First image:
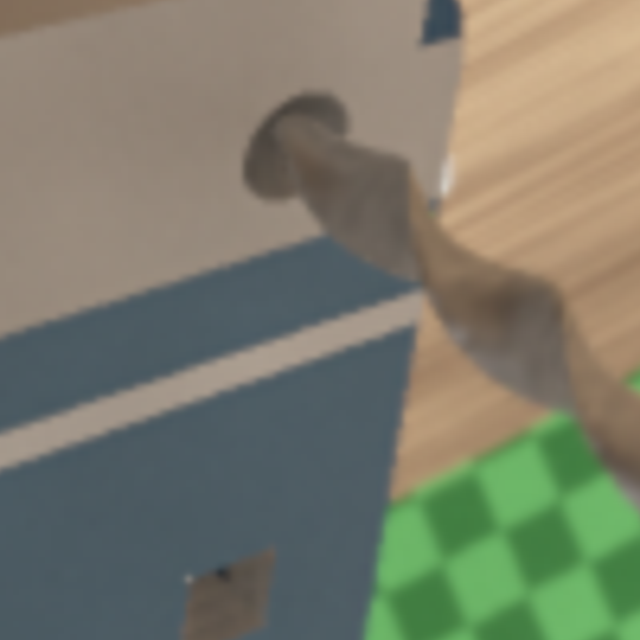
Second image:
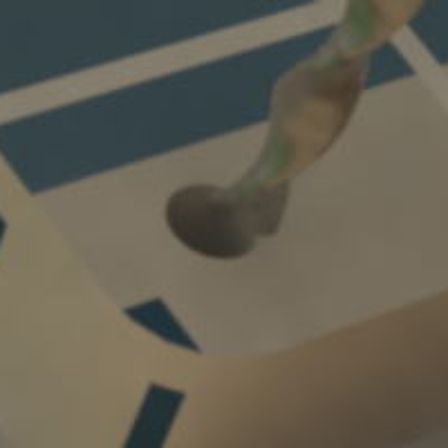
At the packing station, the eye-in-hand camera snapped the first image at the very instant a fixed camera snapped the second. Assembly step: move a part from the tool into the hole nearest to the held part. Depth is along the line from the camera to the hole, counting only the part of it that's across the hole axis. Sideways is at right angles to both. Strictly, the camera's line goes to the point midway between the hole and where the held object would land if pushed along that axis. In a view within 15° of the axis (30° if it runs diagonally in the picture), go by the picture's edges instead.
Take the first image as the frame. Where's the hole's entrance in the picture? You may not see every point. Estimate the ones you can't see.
(296, 146)

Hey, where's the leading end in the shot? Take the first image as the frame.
(306, 142)

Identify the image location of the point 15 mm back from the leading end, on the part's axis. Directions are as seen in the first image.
(485, 297)

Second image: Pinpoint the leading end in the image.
(241, 217)

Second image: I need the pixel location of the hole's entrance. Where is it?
(212, 221)

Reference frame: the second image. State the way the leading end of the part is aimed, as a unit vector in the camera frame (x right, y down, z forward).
[-0.48, 0.54, 0.69]

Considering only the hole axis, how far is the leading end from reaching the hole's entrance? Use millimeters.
1.6 mm

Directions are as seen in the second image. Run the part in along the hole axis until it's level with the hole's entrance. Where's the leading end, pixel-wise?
(233, 234)

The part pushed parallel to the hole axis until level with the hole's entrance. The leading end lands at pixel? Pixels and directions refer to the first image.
(288, 126)

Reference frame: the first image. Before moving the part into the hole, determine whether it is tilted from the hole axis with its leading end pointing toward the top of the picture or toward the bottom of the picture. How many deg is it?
0°

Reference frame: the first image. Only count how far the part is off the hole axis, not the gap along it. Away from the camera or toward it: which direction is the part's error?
Toward the camera.

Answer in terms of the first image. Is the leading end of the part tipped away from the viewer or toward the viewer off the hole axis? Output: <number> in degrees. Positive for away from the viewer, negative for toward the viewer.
+6

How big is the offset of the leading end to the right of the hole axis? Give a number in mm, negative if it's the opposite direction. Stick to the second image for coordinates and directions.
+1.4
